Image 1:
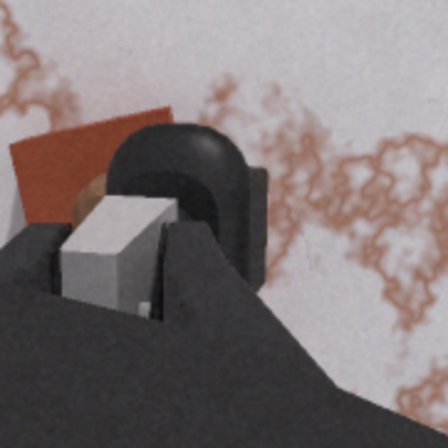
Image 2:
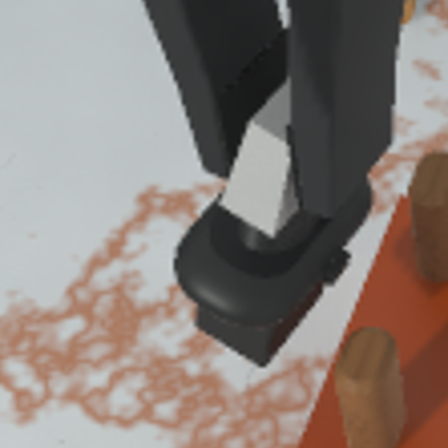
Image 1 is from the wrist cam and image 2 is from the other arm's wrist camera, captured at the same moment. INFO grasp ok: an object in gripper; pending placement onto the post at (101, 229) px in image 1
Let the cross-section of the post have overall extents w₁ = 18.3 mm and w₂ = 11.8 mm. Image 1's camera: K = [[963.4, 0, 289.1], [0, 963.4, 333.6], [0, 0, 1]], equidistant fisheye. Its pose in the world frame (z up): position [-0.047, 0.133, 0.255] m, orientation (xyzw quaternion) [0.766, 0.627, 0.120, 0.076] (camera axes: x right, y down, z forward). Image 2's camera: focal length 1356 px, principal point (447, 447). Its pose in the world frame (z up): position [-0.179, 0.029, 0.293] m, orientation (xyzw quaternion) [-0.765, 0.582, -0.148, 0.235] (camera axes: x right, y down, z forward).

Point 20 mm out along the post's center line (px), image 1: (90, 246)
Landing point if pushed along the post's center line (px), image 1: (223, 222)
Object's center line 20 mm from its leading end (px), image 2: (270, 257)

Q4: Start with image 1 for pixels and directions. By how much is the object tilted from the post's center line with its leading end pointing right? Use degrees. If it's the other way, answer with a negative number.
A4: 17

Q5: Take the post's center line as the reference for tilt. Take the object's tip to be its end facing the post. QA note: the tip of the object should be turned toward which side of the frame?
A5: Left
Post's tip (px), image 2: (364, 354)
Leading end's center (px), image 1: (223, 224)
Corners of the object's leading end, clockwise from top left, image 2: (254, 249), (324, 292), (263, 370), (191, 325)

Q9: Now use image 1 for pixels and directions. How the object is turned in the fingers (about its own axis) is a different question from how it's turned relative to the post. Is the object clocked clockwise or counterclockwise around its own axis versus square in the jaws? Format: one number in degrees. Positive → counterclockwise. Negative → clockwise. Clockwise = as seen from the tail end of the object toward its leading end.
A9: 0
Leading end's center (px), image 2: (259, 308)
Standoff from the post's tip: 3.3 mm
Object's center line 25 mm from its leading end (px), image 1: (187, 252)

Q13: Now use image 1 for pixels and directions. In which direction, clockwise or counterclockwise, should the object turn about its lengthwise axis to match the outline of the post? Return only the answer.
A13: Counterclockwise
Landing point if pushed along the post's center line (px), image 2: (261, 317)
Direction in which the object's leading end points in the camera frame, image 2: [-0.23, 0.44, 0.87]

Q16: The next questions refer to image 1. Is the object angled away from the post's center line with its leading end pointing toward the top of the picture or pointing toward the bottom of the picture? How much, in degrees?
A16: 3 degrees up

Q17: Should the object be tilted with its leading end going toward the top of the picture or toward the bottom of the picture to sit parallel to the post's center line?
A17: Down

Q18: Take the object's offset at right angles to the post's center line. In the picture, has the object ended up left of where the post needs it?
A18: No

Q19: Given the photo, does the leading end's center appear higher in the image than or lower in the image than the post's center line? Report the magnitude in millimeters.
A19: 0.9 mm higher
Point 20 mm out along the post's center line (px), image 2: (354, 296)
